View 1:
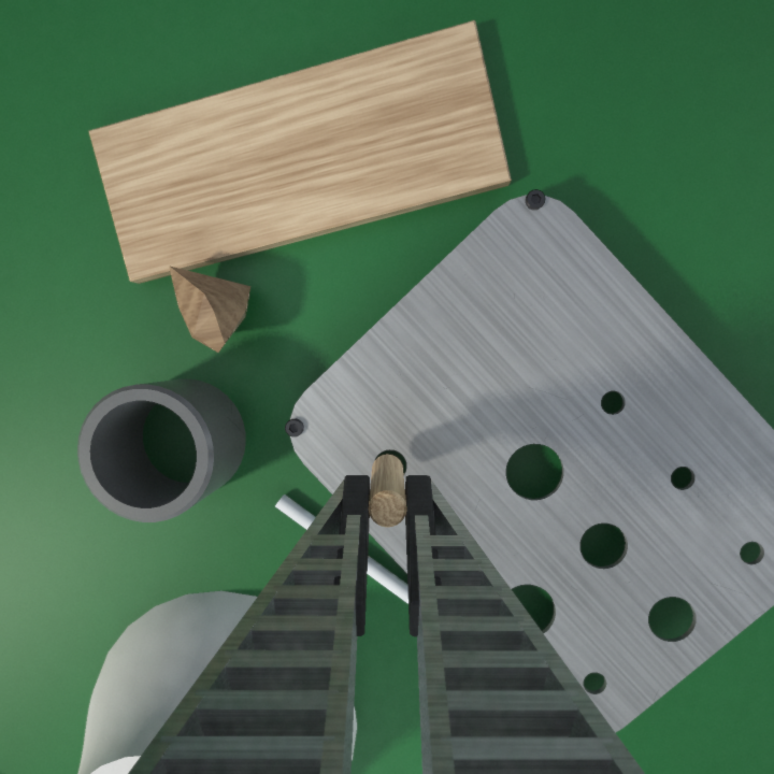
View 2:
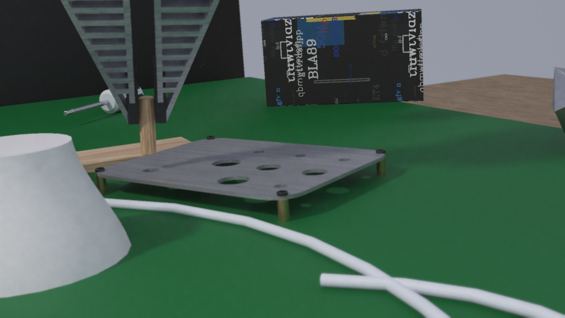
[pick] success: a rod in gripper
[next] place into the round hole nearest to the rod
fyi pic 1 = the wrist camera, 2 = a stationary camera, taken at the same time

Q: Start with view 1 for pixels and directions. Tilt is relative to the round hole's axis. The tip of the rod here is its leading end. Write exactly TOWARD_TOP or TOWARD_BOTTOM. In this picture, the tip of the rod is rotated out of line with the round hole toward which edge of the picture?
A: TOWARD_TOP
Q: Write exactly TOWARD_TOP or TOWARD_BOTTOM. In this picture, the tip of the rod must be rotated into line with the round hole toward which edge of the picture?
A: TOWARD_BOTTOM
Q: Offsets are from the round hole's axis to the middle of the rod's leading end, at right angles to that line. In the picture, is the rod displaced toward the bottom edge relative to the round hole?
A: No
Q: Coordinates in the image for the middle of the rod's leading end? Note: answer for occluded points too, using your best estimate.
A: x=387, y=468
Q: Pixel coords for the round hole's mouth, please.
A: x=390, y=466
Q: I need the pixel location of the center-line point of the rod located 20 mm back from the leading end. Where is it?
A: x=387, y=493
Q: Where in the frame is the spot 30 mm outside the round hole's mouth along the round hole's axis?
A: x=383, y=492
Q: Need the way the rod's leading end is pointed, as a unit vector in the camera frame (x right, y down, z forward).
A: [-0.01, -0.16, 0.99]
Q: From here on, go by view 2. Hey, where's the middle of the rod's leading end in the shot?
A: x=148, y=153
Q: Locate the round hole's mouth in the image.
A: x=151, y=170
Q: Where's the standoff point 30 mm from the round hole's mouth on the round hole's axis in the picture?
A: x=145, y=114
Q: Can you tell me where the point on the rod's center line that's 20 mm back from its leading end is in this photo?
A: x=147, y=117
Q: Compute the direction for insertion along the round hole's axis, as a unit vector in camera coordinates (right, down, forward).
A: [0.06, 0.97, 0.22]
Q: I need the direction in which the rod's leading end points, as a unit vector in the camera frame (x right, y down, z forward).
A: [-0.01, 0.96, 0.28]
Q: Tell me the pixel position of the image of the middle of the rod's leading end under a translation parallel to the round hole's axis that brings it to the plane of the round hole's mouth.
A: x=150, y=169
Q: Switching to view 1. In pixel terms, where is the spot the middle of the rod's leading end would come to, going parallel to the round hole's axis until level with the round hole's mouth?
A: x=389, y=462
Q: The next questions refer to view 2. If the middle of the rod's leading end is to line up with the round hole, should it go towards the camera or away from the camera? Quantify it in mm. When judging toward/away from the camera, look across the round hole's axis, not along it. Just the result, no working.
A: 1.1 mm towards
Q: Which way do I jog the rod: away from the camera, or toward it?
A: toward
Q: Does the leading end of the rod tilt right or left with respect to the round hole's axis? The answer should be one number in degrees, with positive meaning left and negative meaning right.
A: 3
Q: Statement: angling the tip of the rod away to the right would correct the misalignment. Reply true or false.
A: true
